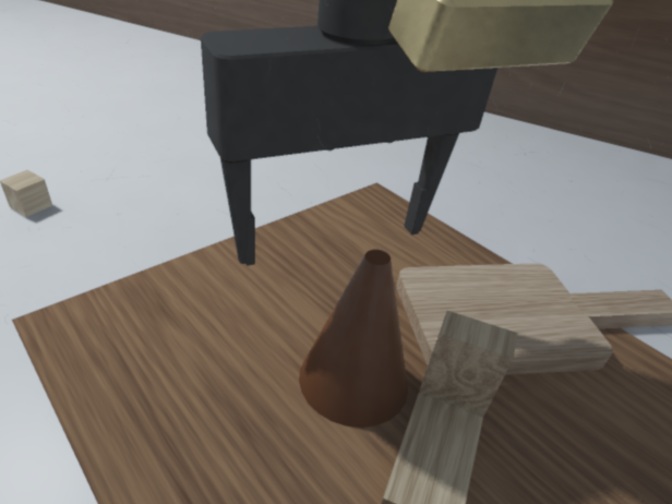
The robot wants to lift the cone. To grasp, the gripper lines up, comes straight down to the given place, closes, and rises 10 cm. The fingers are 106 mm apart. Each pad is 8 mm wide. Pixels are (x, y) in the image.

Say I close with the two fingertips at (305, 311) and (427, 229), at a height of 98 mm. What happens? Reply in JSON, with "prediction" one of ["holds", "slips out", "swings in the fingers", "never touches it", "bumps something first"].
{"prediction": "holds"}
